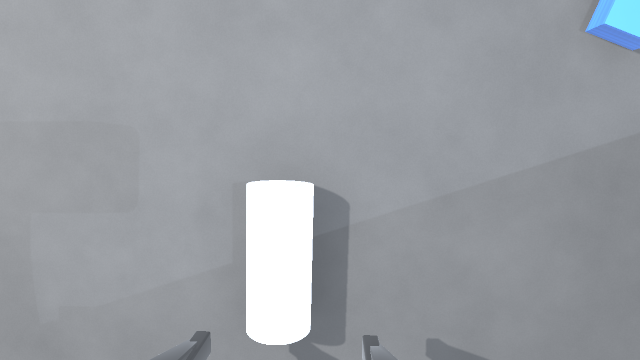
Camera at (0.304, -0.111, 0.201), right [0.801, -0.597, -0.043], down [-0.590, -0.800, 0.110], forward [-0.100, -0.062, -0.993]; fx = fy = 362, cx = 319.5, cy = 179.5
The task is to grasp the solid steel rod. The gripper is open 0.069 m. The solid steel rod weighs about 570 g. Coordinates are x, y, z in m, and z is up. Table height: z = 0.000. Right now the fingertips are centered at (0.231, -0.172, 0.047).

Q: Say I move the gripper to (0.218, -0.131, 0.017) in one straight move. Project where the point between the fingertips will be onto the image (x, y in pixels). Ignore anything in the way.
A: (227, 266)

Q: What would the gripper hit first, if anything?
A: The solid steel rod
